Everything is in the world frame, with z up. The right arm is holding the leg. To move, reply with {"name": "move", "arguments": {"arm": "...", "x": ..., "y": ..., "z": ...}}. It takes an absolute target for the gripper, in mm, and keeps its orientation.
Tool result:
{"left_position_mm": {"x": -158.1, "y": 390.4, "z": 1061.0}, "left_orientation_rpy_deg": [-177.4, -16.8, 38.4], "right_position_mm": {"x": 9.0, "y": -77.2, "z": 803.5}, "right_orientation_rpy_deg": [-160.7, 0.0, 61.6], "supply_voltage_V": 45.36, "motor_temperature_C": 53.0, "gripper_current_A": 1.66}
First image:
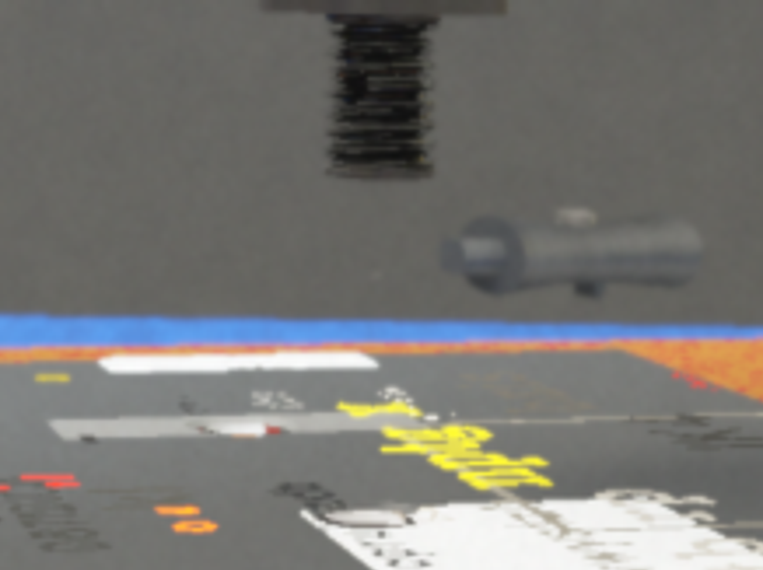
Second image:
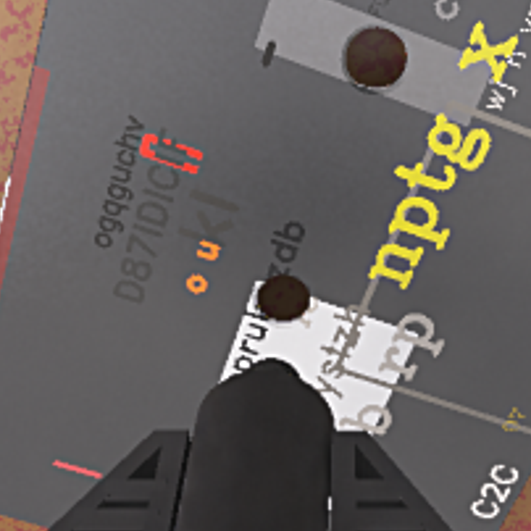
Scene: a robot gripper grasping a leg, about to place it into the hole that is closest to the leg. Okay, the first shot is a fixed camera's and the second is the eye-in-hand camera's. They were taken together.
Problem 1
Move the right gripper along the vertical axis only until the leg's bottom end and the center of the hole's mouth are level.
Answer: {"name": "move", "arguments": {"arm": "right", "x": 9.0, "y": -77.2, "z": 774.4}}
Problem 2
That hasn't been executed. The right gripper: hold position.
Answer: {"name": "move", "arguments": {"arm": "right", "x": 9.0, "y": -77.2, "z": 803.5}}
